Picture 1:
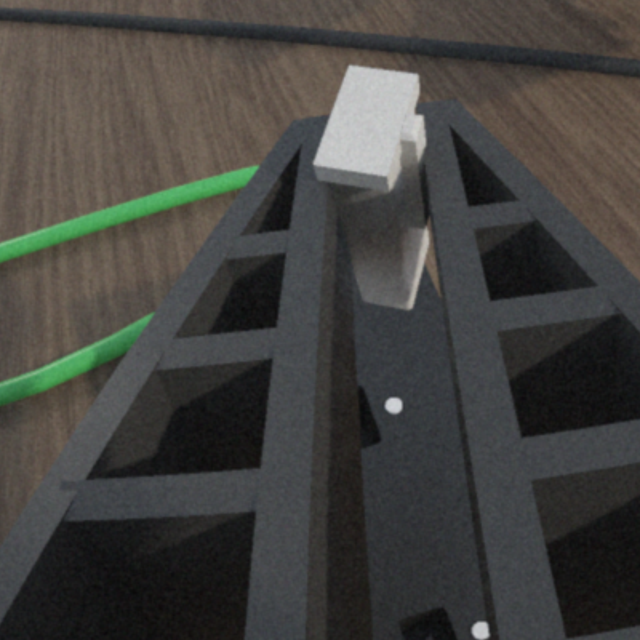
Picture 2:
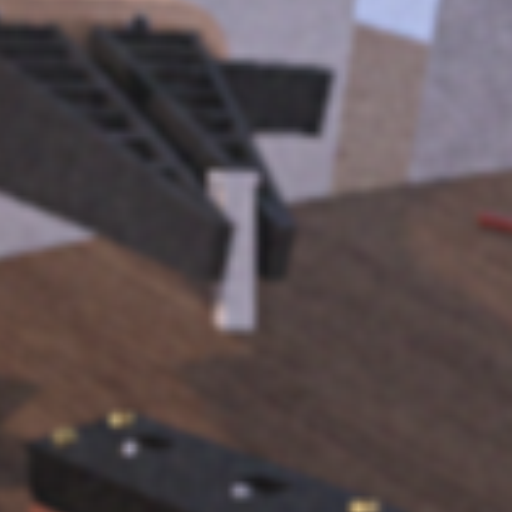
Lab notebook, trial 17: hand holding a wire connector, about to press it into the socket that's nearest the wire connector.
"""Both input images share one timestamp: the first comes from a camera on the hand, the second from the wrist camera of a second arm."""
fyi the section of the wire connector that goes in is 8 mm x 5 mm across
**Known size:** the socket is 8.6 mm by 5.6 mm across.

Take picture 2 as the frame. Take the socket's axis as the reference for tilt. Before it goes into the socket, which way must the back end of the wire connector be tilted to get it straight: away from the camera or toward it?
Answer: The back end must be tilted 9° toward the camera.
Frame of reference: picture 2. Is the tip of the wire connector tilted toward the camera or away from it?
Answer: toward
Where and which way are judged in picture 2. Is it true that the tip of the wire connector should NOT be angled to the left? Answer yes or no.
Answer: yes
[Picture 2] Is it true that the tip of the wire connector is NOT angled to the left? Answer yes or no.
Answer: no
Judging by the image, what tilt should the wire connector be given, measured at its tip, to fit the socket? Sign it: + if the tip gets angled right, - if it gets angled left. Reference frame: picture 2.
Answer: 2°
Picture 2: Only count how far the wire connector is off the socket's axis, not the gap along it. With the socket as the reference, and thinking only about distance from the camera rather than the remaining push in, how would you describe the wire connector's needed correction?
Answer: Further from the camera
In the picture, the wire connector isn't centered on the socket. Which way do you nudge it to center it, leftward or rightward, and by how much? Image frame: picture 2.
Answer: Rightward, 4 mm
